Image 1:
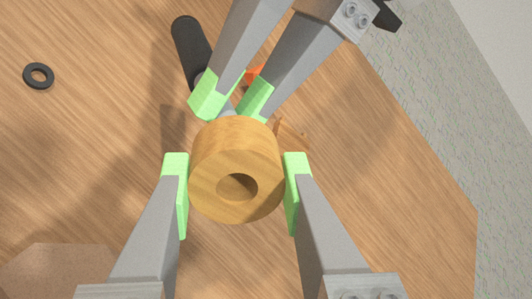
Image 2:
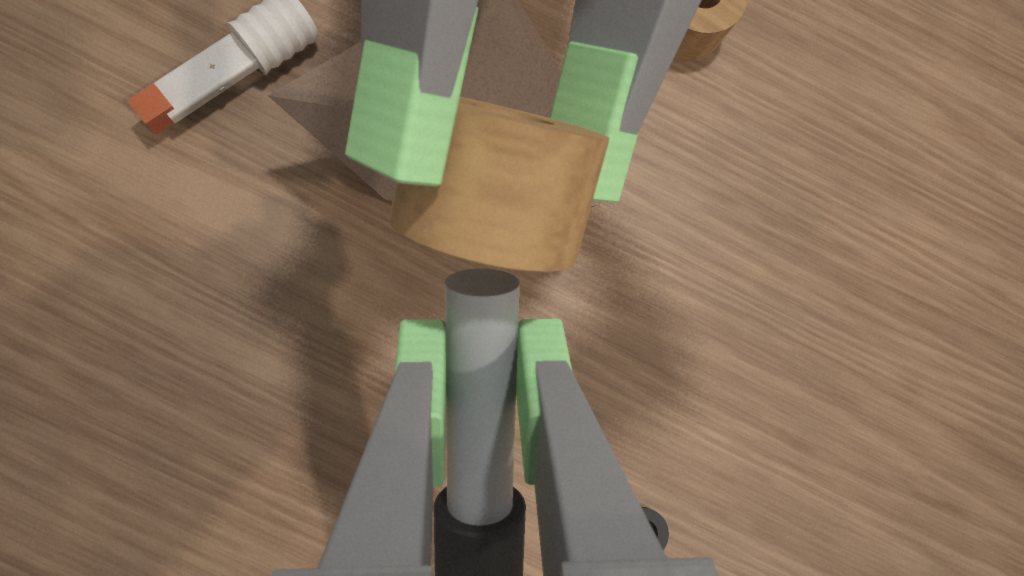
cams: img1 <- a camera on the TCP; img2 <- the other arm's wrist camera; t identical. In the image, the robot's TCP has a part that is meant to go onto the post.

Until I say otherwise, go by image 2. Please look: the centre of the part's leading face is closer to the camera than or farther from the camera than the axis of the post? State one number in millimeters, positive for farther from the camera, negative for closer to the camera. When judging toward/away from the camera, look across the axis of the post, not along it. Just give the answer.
-0.1
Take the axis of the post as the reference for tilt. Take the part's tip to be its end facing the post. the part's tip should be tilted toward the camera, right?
no
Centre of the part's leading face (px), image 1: (235, 152)
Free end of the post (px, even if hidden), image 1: (230, 140)
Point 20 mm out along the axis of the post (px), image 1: (243, 172)
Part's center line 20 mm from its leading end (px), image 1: (237, 185)
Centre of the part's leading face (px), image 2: (483, 239)
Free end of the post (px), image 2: (482, 281)
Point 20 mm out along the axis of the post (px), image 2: (483, 171)
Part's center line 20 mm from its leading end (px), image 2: (510, 125)
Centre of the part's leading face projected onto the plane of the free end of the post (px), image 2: (482, 281)
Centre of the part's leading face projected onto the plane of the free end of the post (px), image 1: (230, 140)
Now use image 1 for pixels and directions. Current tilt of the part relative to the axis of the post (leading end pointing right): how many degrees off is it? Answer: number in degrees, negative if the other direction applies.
11
